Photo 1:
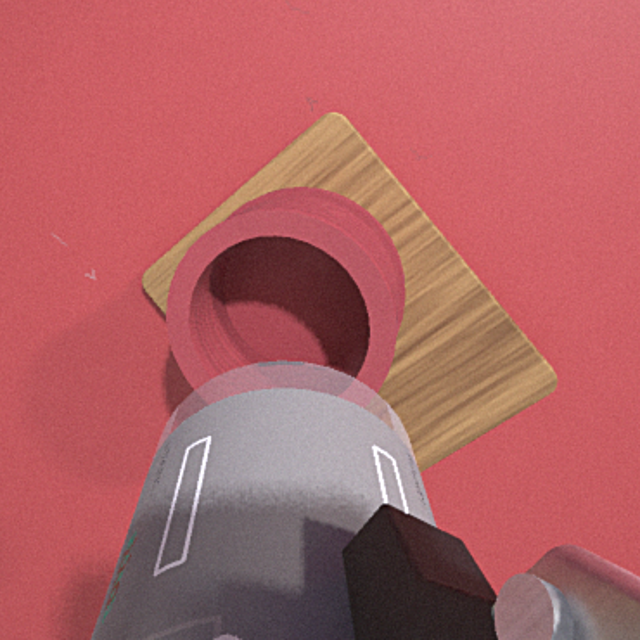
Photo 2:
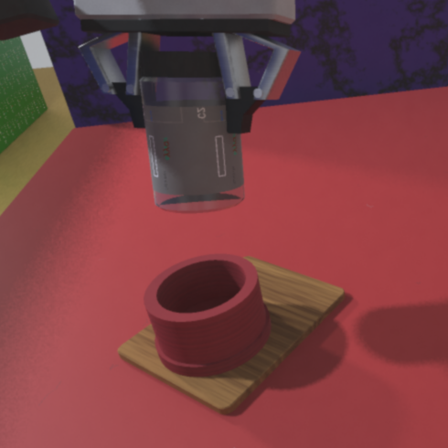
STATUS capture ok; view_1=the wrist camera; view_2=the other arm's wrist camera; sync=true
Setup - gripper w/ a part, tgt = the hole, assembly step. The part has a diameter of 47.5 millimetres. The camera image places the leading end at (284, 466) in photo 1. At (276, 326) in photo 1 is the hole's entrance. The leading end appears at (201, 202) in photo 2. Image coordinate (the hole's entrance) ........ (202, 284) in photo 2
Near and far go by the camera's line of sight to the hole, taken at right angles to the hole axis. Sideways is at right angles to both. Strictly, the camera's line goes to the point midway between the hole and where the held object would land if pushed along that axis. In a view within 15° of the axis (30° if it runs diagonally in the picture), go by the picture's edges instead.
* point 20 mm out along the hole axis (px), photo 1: (256, 356)
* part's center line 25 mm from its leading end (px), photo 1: (282, 589)
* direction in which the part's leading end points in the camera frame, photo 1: [0.01, -0.30, 0.95]
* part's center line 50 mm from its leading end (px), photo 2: (192, 111)
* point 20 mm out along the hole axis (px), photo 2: (194, 256)
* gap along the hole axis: 45.9 mm
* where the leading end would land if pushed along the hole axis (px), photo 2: (218, 269)
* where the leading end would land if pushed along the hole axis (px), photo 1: (321, 365)

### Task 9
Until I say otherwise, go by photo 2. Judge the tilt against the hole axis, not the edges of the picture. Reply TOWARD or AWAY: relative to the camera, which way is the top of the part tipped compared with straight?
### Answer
AWAY

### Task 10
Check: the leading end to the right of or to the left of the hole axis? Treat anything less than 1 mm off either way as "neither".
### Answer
right

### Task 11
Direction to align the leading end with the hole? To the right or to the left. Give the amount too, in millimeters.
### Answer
left, 11.0 mm

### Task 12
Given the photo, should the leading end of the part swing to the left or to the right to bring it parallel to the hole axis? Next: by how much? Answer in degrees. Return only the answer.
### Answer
right, 8°

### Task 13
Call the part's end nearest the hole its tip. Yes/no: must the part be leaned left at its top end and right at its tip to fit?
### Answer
yes

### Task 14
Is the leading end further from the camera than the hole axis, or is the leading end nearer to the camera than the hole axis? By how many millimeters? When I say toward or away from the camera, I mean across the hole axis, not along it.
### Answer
further, 11.3 mm

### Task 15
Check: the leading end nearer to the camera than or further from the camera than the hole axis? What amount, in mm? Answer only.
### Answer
further, 11.3 mm
